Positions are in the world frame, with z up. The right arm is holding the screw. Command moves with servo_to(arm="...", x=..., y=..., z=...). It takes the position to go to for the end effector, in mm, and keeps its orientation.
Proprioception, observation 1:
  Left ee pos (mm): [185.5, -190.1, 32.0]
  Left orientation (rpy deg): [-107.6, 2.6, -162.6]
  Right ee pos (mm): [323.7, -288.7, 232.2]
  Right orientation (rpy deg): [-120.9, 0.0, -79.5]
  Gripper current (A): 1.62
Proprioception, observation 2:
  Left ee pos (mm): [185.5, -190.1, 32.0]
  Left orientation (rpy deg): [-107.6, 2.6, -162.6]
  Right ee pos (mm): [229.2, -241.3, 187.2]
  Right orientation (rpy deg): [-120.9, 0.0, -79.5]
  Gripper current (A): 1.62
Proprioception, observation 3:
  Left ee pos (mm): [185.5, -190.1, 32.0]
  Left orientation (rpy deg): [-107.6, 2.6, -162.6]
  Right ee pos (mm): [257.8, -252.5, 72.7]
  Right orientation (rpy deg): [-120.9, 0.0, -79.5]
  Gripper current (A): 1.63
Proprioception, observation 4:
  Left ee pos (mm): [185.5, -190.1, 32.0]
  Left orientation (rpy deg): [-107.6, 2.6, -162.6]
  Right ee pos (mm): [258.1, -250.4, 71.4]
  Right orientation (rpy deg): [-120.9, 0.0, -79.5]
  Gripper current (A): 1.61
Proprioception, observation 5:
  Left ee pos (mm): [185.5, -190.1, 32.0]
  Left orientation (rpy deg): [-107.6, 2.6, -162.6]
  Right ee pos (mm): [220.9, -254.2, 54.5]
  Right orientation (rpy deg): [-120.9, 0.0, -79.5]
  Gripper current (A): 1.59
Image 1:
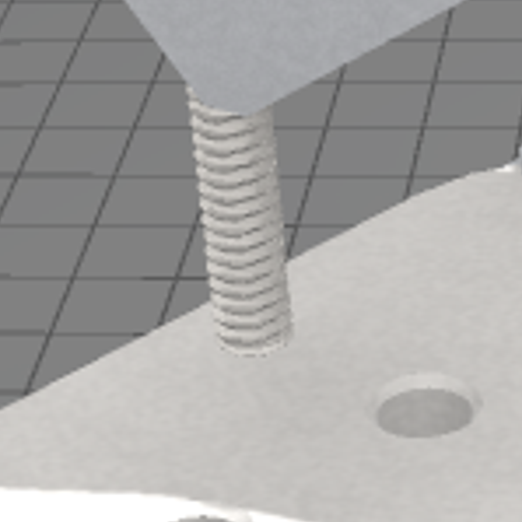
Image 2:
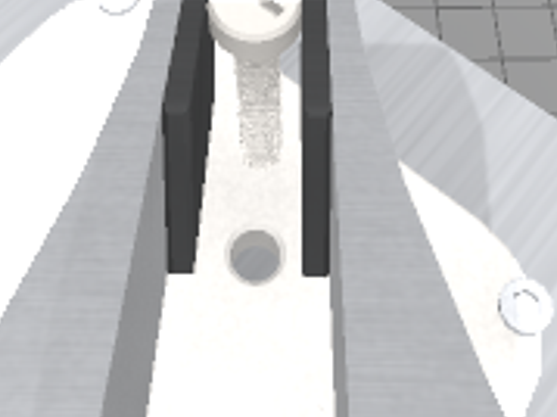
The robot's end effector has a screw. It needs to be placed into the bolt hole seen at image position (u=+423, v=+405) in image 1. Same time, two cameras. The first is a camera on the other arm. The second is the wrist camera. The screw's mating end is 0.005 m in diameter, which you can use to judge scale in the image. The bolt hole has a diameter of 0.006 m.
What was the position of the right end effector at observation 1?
[323.7, -288.7, 232.2]
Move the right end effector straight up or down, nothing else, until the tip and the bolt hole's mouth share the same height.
servo_to(arm="right", x=220.9, y=-254.2, z=50.3)
